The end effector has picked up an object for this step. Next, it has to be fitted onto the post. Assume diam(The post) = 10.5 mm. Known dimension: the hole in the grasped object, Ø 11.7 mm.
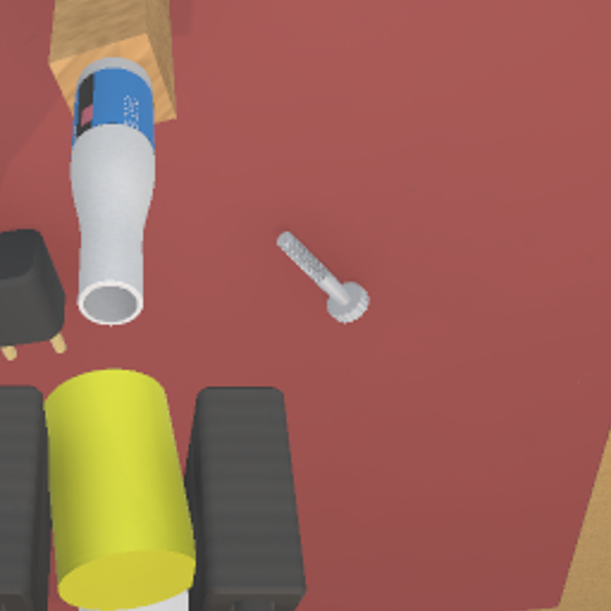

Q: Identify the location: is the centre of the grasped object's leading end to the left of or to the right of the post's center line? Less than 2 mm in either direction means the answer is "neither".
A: neither

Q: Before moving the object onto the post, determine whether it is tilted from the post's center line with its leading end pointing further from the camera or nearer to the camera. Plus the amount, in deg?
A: 1.2 deg nearer

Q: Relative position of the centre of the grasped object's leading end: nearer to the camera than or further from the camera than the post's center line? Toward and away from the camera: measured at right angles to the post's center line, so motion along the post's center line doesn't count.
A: nearer

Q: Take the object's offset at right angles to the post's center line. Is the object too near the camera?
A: Yes

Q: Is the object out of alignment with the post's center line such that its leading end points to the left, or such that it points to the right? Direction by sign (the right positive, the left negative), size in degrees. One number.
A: -7.8

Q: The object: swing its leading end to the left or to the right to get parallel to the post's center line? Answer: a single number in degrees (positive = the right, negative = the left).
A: 7.8

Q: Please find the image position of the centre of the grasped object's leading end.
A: (104, 404)

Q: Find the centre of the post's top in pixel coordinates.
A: (110, 304)

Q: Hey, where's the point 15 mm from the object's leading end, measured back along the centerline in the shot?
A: (121, 523)

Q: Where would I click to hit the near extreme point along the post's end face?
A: (111, 281)

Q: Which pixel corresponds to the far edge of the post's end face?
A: (110, 326)

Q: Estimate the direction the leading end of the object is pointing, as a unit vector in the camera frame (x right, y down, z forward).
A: [-0.14, -0.77, 0.62]

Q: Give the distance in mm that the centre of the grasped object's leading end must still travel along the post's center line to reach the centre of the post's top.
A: 34 mm

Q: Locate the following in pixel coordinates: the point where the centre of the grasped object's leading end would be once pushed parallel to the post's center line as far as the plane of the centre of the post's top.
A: (108, 205)
